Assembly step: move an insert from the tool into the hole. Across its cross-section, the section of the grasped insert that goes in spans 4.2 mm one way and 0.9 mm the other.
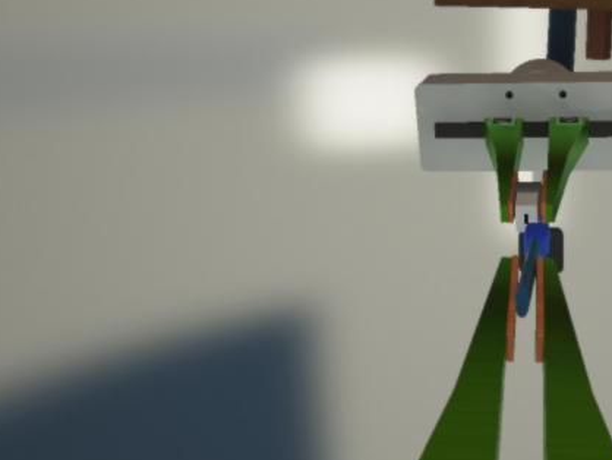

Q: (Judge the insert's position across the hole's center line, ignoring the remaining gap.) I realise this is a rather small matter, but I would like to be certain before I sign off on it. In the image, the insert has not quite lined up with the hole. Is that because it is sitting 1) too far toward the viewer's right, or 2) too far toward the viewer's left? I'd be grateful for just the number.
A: 1

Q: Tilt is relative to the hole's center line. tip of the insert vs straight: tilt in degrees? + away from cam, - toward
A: +6°

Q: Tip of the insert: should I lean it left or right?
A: Left.

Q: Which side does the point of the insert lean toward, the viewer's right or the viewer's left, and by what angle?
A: The viewer's right, 4°

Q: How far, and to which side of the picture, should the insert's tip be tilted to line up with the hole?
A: 4° to the left
